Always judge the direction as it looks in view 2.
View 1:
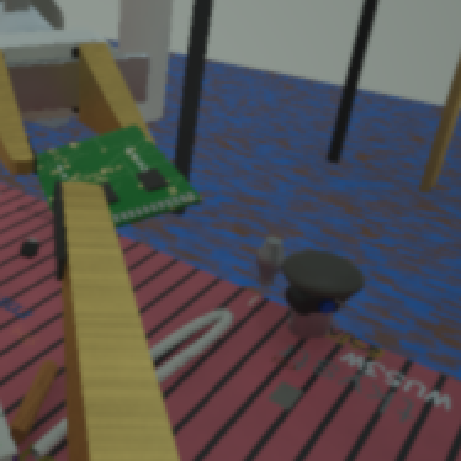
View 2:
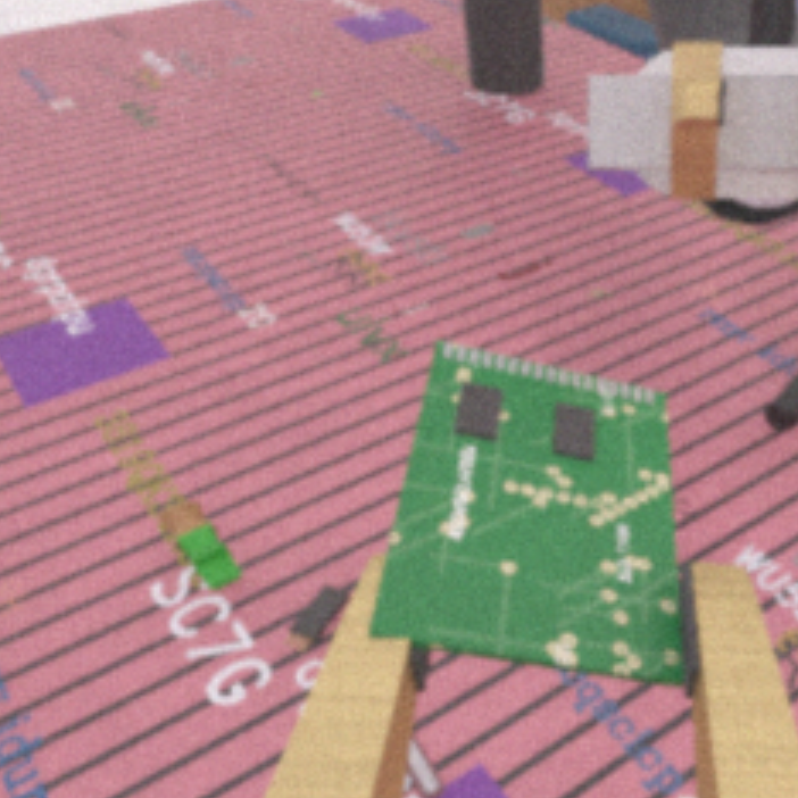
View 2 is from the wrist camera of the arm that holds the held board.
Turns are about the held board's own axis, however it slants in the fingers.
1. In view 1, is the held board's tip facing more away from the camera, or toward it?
toward

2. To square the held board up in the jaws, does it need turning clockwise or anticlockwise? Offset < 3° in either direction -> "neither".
anticlockwise
